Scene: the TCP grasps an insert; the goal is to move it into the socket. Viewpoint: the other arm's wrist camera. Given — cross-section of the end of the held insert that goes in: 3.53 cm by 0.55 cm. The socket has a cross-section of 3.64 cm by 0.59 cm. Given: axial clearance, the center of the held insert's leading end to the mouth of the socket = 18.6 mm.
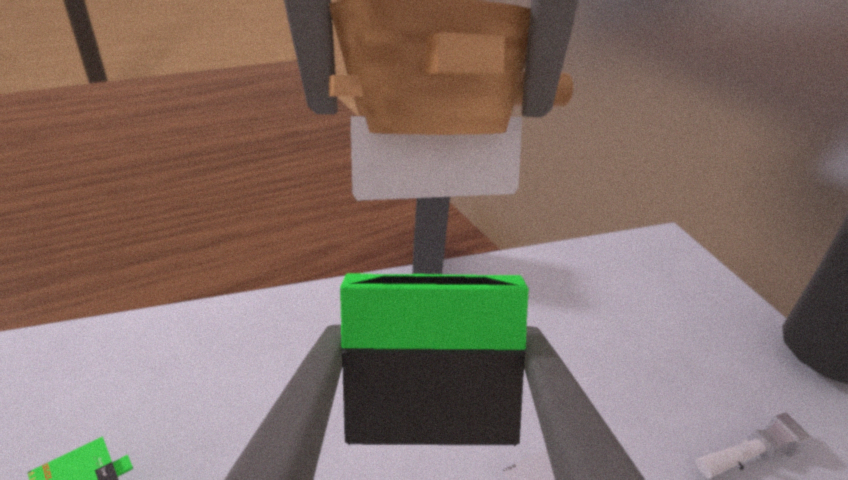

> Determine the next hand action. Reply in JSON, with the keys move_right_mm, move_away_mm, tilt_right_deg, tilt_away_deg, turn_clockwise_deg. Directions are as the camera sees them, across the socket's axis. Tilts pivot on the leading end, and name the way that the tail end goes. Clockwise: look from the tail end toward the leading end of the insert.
{"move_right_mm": 0.1, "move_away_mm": -0.1, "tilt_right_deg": 0, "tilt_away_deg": 0, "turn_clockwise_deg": 17}
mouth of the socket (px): (434, 280)
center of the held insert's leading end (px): (435, 194)
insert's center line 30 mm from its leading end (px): (437, 41)
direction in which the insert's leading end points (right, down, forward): [-0.01, 0.97, 0.24]
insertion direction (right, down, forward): [-0.01, 0.97, 0.24]
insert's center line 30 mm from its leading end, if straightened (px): (437, 41)
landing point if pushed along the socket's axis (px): (433, 280)
